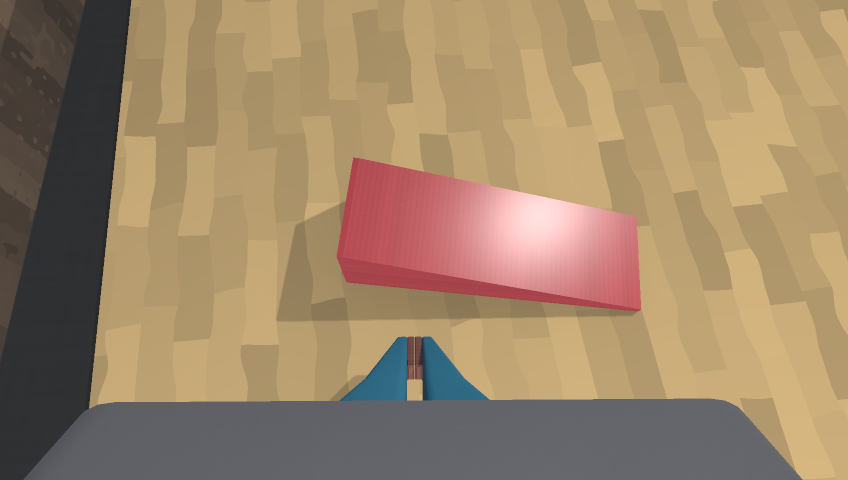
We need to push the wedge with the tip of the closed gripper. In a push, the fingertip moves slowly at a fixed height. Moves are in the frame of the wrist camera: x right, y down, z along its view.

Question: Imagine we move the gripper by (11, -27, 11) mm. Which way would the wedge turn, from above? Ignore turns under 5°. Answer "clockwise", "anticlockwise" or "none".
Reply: none

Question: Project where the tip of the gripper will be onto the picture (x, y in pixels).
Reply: (447, 256)

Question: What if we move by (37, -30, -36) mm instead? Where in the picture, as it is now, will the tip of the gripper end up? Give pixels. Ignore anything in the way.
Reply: (560, 250)

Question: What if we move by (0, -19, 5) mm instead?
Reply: (414, 281)
